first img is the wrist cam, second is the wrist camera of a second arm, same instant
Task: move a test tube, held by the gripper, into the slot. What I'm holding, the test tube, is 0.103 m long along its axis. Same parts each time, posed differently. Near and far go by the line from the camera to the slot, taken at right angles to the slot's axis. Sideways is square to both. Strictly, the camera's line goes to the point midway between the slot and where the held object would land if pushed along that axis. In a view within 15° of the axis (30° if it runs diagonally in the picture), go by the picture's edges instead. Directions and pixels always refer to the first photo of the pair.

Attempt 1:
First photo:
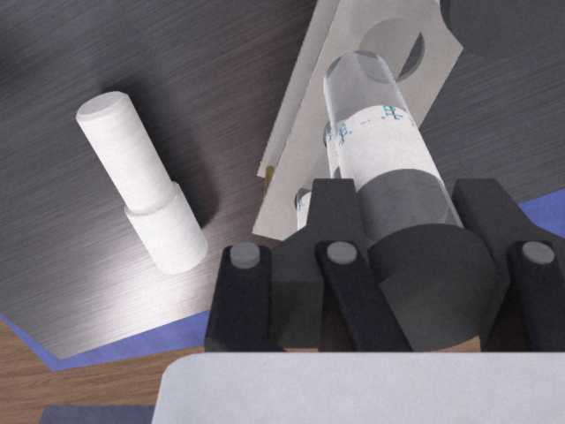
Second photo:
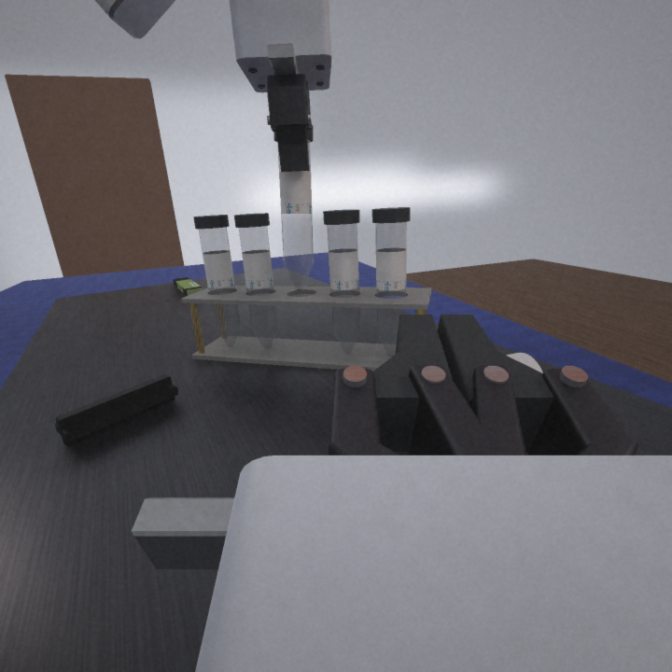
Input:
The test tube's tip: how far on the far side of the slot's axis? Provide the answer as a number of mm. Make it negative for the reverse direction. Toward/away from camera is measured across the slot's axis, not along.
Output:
-6.7
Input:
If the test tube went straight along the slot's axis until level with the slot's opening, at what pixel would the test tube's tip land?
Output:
[346, 51]
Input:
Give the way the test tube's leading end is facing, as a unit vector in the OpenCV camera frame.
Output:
[-0.04, -0.64, 0.76]

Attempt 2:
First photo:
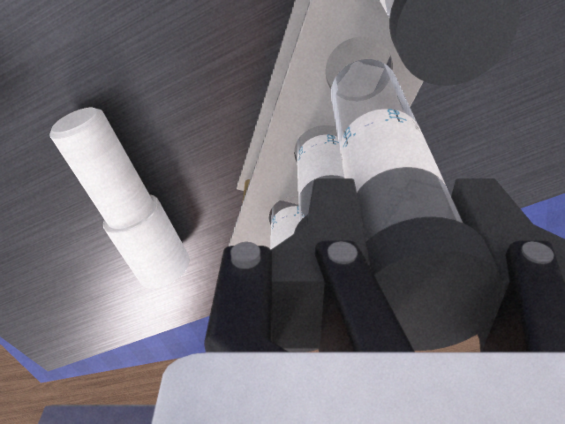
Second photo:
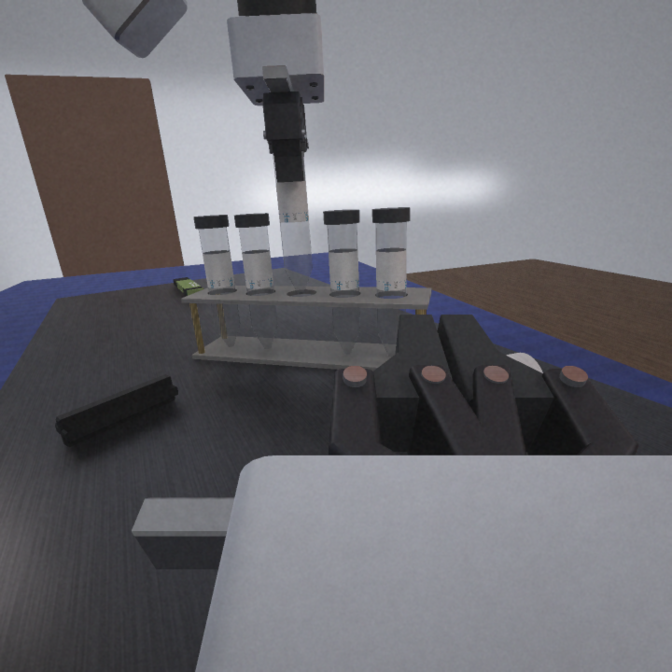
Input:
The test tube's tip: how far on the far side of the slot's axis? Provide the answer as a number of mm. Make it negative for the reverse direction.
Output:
-0.7
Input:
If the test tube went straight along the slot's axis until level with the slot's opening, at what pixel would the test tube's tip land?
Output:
[357, 68]
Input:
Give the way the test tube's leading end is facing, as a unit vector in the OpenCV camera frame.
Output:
[0.00, -0.61, 0.80]
